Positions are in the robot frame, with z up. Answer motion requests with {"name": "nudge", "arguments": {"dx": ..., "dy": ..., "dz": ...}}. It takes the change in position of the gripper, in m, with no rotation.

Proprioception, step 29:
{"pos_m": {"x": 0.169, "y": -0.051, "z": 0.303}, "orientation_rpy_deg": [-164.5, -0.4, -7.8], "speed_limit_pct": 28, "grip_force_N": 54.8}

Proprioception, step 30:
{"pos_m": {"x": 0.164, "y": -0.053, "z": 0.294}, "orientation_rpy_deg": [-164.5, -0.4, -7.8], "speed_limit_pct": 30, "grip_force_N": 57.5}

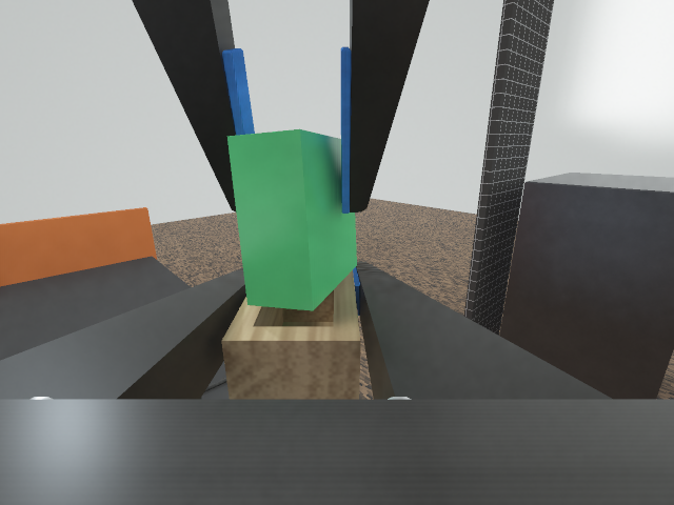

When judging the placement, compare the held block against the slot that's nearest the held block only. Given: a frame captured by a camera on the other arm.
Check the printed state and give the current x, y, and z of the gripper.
{"x": 0.164, "y": -0.053, "z": 0.294}

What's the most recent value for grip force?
57.5 N
